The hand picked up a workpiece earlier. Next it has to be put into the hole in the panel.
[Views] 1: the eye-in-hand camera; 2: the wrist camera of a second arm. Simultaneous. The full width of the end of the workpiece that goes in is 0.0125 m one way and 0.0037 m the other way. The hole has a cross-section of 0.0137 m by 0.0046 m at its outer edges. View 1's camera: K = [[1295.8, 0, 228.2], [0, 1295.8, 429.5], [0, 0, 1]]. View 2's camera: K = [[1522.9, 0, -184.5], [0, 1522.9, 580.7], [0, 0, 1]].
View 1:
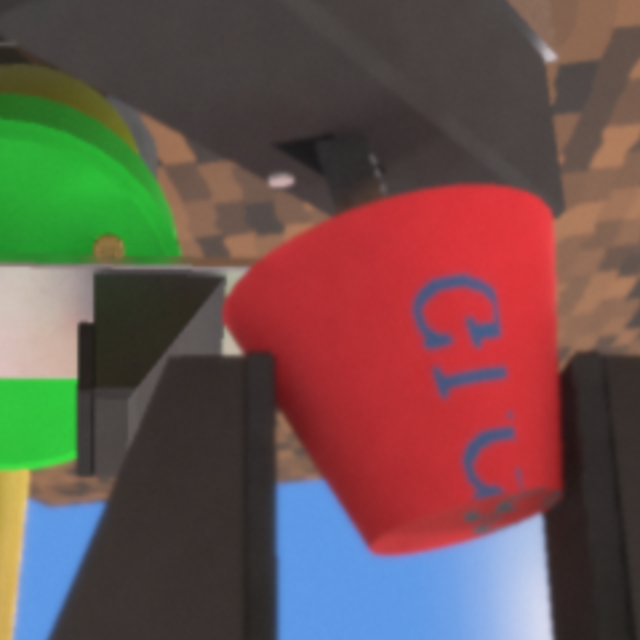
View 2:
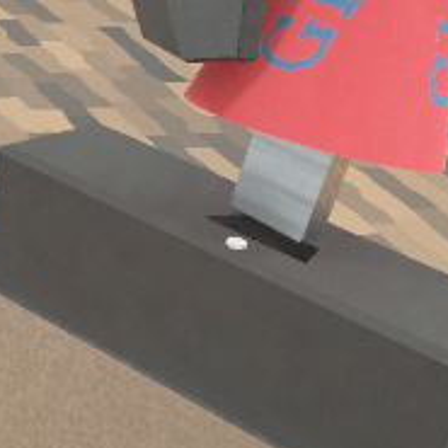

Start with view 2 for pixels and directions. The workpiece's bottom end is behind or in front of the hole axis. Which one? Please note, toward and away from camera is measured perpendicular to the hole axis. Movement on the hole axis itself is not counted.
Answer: behind
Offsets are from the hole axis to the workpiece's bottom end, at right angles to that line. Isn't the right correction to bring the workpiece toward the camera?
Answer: Yes
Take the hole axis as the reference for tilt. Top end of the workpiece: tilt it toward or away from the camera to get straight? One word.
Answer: toward
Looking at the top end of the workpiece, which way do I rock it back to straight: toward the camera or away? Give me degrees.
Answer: Toward the camera, 10.5°
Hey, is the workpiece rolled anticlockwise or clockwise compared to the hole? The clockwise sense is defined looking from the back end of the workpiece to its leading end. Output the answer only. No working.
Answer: clockwise
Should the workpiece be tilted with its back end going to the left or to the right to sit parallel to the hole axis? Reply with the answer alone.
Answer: left
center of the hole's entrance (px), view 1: [335, 161]
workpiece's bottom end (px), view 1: [351, 166]
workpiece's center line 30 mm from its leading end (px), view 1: [463, 518]
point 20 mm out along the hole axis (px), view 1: [361, 401]
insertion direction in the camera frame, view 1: [-0.09, -0.98, 0.18]
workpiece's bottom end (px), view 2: [277, 225]
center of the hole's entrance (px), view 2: [267, 235]
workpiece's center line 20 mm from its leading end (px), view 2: [348, 30]
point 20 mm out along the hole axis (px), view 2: [316, 42]
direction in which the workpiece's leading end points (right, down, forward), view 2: [-0.21, 0.86, 0.46]
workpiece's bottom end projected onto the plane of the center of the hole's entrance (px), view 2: [275, 232]
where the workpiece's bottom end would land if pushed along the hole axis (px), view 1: [350, 156]
